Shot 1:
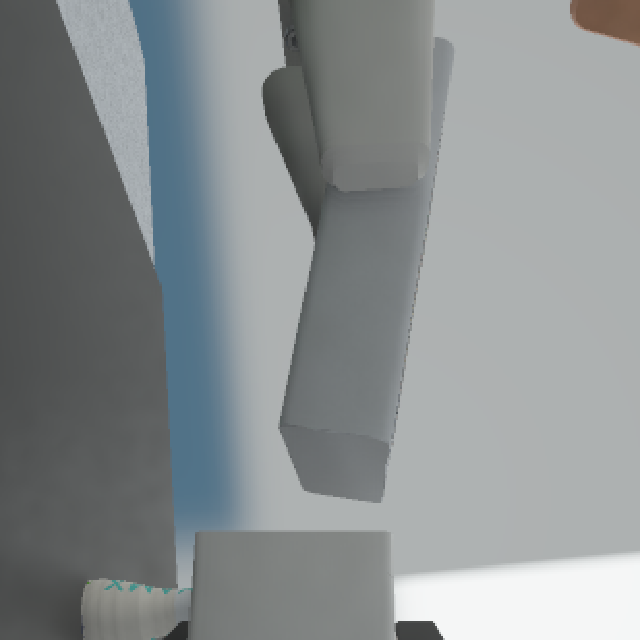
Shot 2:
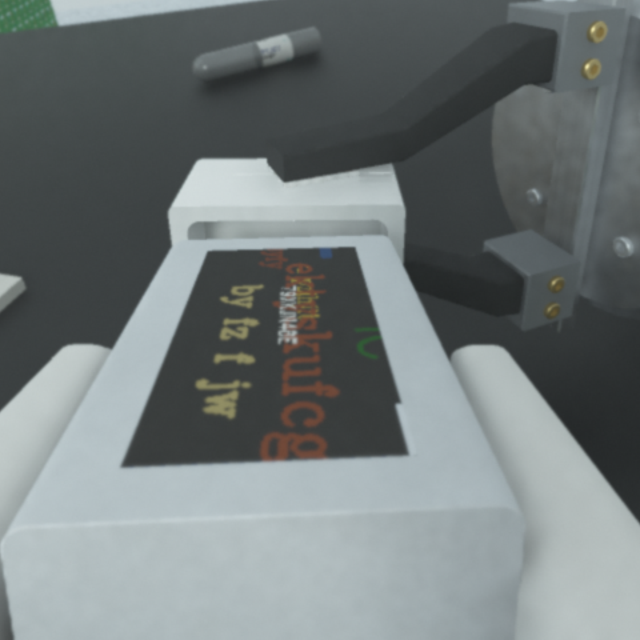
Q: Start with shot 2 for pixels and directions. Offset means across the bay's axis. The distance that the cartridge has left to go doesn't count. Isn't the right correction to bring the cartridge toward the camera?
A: No
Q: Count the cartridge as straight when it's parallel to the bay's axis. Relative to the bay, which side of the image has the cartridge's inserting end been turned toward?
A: Left
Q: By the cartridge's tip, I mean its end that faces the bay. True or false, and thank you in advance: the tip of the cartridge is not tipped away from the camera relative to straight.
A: False
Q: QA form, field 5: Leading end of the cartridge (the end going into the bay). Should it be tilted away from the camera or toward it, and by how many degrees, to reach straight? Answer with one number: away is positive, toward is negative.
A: -10°
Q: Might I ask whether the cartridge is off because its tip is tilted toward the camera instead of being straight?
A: No
